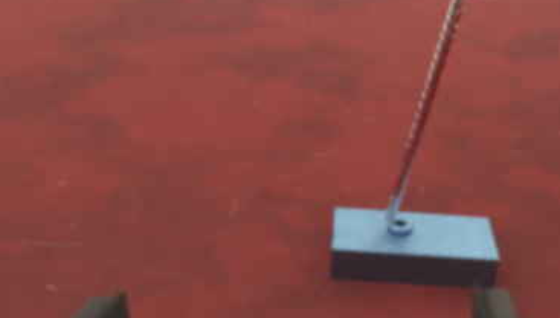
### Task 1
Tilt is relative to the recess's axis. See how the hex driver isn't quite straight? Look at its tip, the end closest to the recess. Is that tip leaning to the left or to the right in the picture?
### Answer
Left
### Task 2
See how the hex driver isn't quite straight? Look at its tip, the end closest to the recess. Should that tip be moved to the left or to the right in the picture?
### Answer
Right
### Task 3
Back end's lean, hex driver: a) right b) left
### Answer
a
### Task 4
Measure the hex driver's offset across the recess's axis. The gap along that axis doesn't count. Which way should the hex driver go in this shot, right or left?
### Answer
It should go right.
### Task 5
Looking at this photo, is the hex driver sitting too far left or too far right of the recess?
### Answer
It's sitting too far left.
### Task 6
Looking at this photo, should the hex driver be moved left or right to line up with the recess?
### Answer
It should be moved right.
